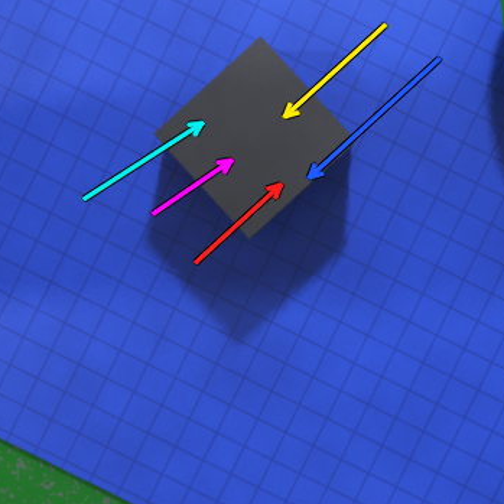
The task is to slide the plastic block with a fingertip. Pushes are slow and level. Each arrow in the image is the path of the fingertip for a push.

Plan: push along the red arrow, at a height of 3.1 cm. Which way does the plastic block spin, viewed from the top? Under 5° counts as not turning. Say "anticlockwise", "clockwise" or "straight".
anticlockwise
